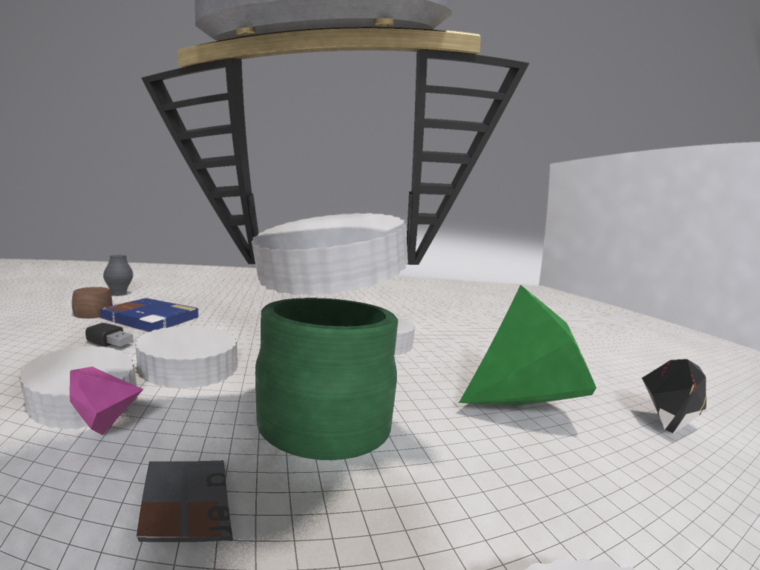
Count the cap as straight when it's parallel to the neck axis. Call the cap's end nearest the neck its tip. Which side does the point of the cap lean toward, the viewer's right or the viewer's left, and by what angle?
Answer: The viewer's right, 11°

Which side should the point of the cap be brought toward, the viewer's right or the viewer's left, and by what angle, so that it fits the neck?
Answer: The viewer's left, 11°

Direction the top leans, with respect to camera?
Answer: Toward the camera.

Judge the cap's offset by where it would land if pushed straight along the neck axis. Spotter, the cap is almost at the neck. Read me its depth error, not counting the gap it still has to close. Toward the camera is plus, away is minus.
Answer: -4.2 mm
